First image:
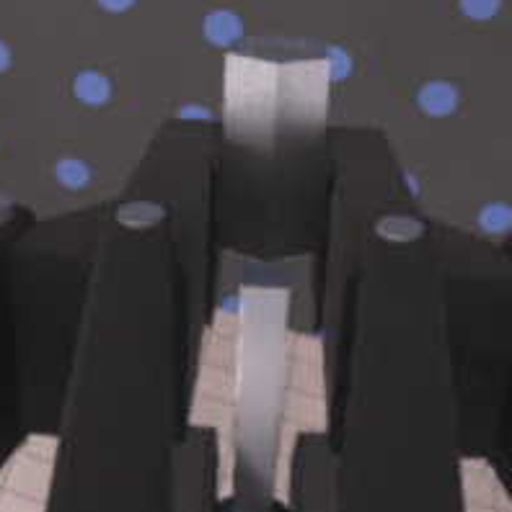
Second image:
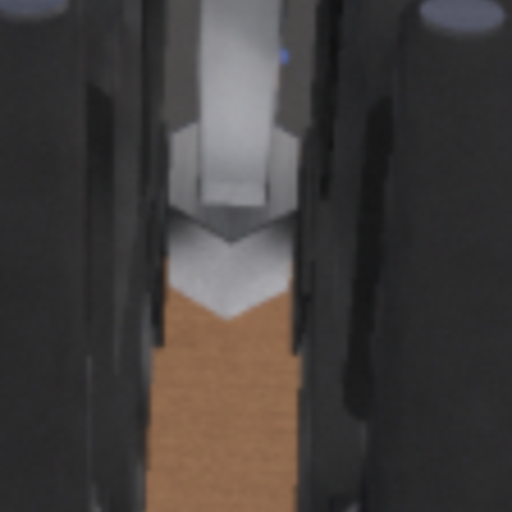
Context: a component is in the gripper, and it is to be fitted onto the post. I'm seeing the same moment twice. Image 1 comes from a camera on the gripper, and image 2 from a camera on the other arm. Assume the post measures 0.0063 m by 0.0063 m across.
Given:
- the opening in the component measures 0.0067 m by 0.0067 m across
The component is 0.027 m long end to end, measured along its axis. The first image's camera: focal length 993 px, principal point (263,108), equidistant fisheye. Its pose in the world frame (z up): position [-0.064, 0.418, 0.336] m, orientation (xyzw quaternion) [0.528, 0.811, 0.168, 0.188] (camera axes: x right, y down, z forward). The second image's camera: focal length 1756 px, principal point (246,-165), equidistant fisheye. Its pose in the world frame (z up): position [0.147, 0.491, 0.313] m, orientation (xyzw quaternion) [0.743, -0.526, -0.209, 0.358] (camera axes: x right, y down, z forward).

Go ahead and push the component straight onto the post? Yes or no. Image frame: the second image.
Yes. It's lined up and straight, so guide it straight on.
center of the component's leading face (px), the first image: (267,240)
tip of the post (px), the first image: (265,276)
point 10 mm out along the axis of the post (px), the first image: (269,210)
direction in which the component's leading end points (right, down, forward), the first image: [-0.05, 0.95, 0.32]
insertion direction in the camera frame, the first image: [-0.05, 0.95, 0.32]
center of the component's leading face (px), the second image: (233,171)
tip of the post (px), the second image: (234,149)
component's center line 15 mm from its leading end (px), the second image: (231,221)
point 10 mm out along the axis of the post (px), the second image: (233,186)
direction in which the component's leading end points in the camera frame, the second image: [0.02, -0.52, -0.85]
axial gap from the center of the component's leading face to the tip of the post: 6 mm
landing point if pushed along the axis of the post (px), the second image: (234,149)
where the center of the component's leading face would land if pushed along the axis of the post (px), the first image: (265,276)

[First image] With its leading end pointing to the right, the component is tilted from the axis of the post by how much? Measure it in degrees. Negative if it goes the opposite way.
0
